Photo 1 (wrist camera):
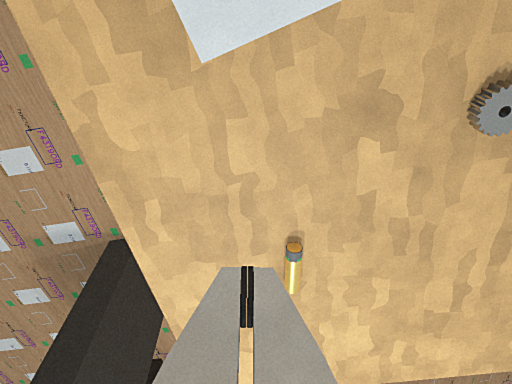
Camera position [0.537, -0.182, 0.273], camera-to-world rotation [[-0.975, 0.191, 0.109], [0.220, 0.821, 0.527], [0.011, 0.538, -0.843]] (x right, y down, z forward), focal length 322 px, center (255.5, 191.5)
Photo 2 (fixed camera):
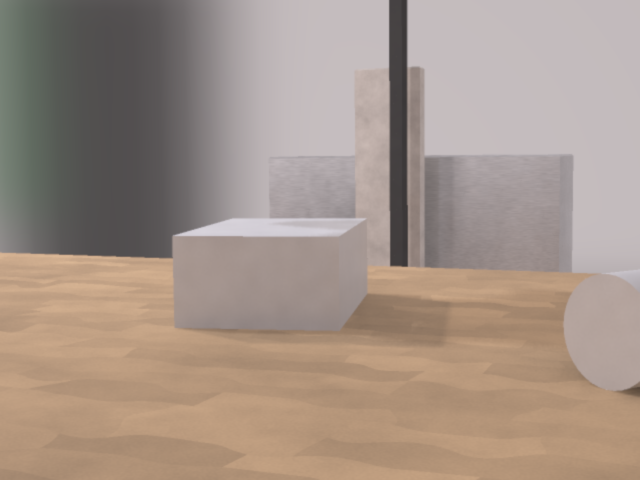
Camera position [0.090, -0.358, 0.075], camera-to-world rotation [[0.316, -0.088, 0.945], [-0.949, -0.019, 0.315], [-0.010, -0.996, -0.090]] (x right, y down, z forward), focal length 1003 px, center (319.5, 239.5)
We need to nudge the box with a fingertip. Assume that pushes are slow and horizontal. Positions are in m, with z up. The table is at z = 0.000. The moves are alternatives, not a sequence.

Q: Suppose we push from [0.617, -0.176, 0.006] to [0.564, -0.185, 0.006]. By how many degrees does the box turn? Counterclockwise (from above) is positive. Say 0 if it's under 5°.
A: 0

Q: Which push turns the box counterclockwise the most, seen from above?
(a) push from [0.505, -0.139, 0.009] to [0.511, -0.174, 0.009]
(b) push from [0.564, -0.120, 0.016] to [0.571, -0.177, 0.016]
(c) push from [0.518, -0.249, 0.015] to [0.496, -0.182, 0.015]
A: (a)

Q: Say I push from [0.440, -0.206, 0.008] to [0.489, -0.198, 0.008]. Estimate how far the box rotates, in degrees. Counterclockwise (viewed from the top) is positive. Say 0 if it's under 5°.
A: 0

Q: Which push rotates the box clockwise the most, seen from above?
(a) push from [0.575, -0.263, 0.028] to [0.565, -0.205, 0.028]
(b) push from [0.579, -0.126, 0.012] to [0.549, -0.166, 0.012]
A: (b)

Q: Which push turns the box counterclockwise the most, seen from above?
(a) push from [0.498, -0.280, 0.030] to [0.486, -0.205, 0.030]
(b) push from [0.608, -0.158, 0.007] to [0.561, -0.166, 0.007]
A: (b)
